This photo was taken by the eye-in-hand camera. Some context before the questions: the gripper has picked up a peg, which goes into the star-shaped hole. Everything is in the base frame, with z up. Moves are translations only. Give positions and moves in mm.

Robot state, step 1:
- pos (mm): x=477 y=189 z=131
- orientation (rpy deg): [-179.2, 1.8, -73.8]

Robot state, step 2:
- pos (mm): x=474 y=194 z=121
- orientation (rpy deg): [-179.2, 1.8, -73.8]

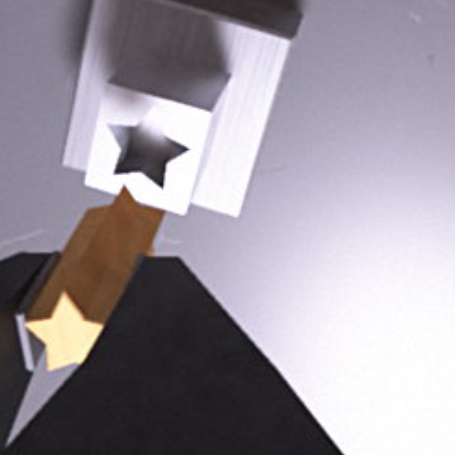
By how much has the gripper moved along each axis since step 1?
x=-3 y=5 z=-10
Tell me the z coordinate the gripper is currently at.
121 mm
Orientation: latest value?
[-179.2, 1.8, -73.8]
